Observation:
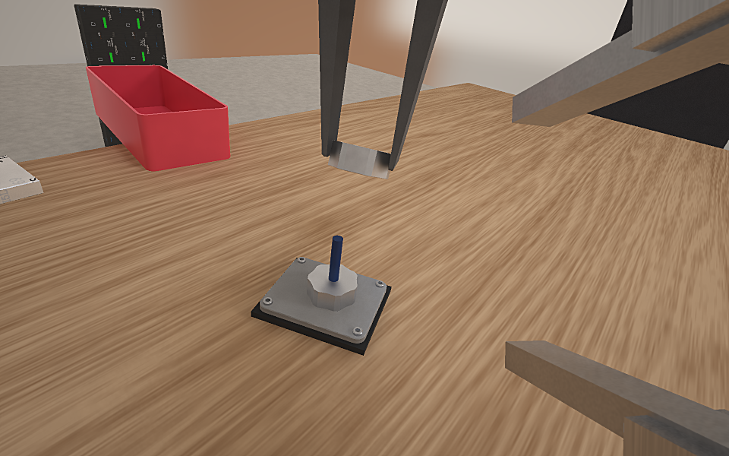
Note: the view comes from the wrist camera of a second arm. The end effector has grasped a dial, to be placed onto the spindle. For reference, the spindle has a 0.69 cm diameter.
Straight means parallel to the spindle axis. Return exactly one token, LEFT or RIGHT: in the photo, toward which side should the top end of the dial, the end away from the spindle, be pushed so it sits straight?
LEFT

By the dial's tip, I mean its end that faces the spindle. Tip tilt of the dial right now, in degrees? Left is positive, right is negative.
+6°

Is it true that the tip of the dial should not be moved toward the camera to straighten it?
Yes

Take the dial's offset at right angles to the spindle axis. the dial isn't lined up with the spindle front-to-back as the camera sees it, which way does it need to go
back, away from the camera

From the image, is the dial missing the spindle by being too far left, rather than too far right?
No

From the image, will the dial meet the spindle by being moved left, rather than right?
Yes

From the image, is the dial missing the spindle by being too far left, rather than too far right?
No
